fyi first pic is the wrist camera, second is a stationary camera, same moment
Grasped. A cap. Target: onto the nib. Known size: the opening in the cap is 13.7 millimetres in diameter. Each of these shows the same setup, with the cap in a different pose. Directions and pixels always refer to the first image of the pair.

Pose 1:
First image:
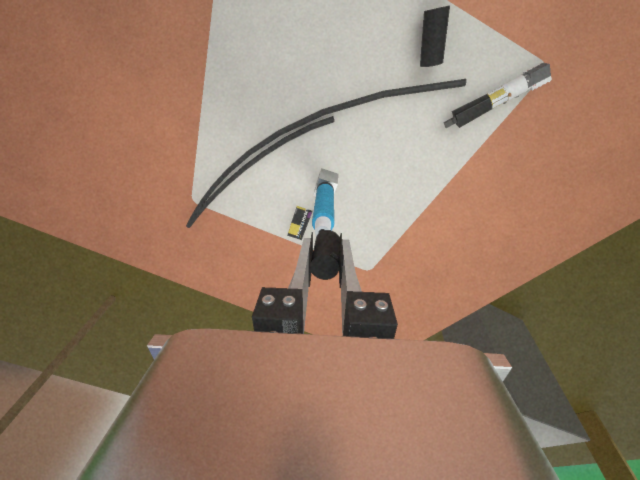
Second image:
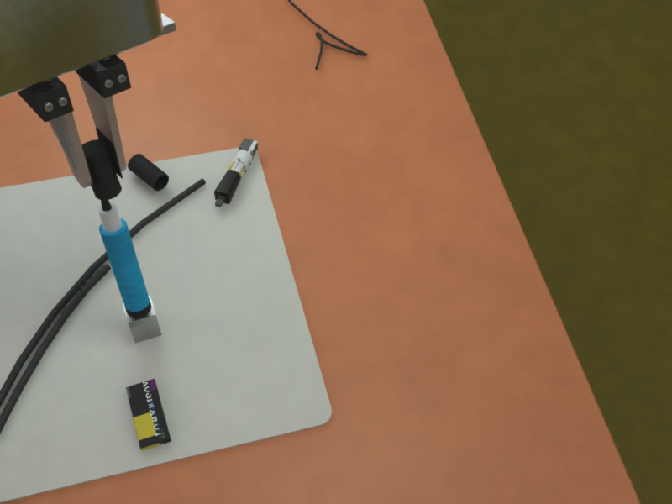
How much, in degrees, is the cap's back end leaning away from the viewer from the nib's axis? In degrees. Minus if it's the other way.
-1.8

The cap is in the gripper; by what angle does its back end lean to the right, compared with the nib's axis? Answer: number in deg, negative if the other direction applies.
-2.5

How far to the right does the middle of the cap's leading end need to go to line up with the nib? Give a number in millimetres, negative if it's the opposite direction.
-4

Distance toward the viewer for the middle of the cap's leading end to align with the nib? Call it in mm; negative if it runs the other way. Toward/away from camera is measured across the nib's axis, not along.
0
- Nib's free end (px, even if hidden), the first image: (322, 239)

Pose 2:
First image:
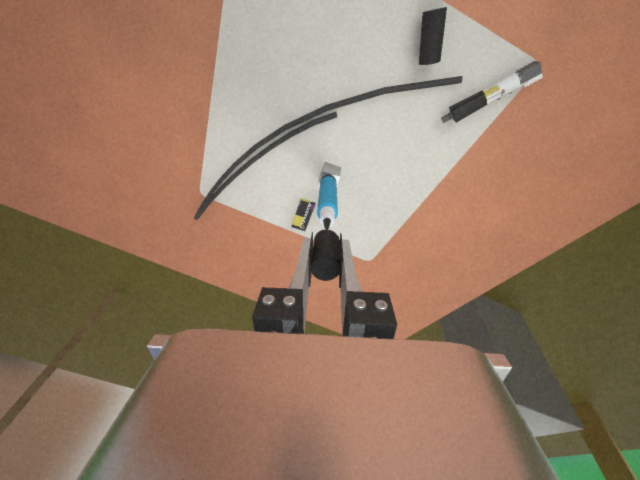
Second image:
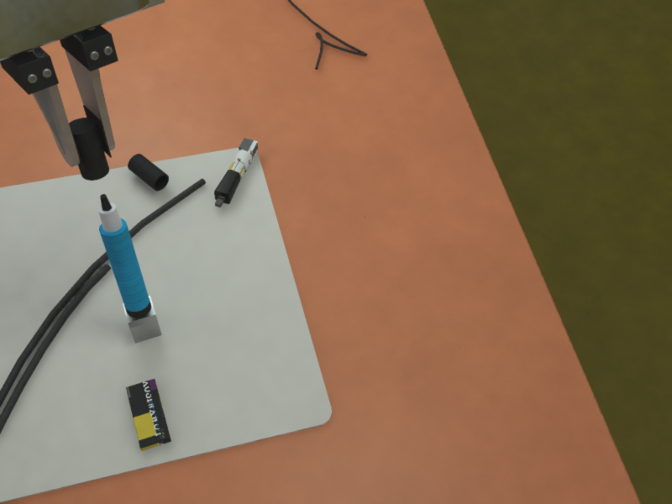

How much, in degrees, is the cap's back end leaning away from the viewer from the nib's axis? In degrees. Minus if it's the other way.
0.0

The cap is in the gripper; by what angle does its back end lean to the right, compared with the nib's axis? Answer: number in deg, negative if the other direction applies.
0.0

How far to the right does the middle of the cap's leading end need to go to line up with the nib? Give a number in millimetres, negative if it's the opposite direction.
0

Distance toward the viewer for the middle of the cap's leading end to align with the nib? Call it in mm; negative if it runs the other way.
0
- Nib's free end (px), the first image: (326, 227)

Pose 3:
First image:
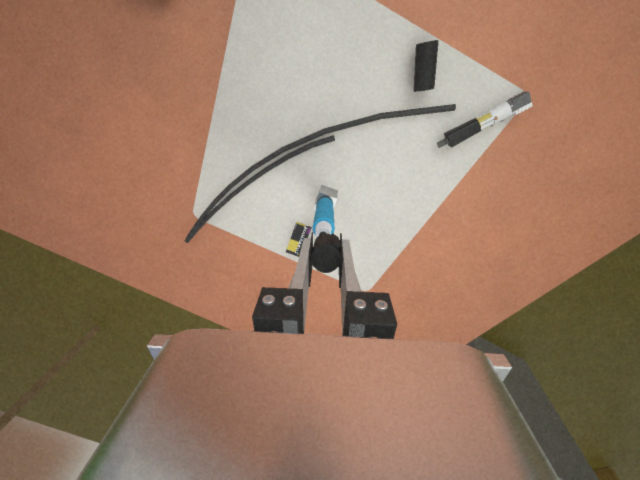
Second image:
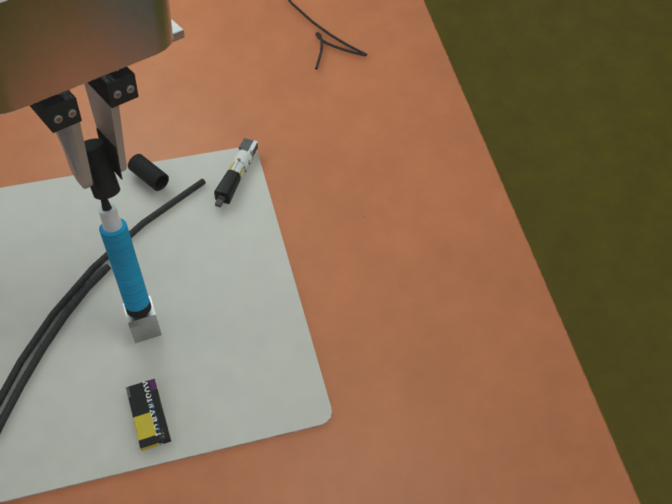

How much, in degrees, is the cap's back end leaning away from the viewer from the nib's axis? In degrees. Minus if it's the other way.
-9.8

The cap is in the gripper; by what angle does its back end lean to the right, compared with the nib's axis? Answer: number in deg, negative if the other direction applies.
0.0

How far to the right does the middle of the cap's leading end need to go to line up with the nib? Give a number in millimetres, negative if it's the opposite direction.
-2

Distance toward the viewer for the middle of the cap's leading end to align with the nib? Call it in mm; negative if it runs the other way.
2
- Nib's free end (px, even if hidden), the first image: (322, 240)
